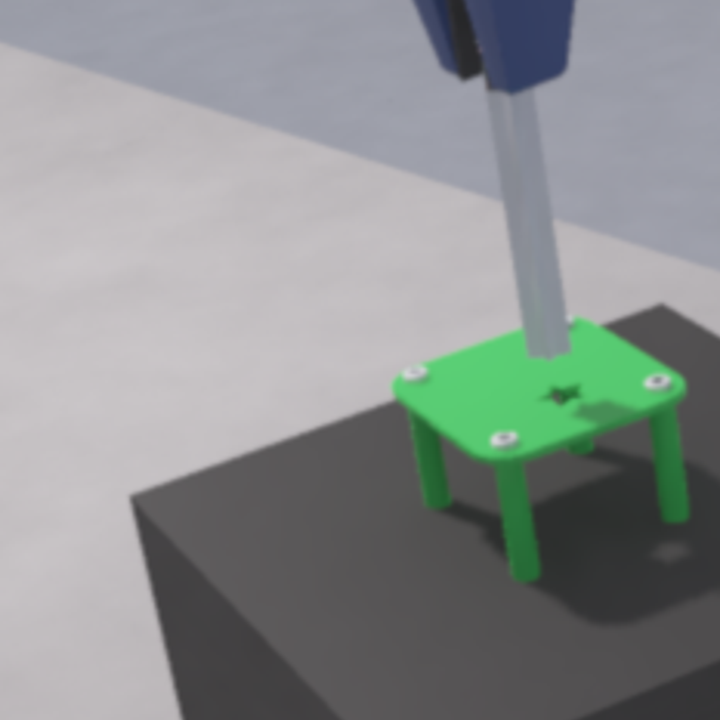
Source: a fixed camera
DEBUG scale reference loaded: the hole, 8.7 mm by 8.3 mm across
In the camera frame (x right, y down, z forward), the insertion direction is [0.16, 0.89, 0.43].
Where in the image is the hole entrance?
(563, 394)
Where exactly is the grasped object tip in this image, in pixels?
(550, 353)
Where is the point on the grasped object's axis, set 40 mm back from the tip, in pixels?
(518, 142)
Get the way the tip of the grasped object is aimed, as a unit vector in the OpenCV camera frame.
[0.16, 0.89, 0.43]
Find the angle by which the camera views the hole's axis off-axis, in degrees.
64°
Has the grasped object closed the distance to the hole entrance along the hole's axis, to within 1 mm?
no
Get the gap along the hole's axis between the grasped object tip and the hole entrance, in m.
0.0092 m
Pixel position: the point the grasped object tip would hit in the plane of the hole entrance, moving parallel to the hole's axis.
(557, 399)
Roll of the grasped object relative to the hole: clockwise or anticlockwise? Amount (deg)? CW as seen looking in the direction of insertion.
Unclear from this view: probably between 8° clockwise and 25° anticlockwise. I'd look again from closer, or from another side.
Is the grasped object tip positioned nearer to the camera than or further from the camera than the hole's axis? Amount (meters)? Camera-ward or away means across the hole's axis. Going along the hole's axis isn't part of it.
nearer, 0.0018 m
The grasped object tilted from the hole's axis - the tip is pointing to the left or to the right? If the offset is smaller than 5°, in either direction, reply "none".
none
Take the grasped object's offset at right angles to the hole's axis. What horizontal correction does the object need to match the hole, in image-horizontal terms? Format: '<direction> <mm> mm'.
right 1.2 mm
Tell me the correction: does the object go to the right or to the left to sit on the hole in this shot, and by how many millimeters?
To the right, 1.2 millimeters
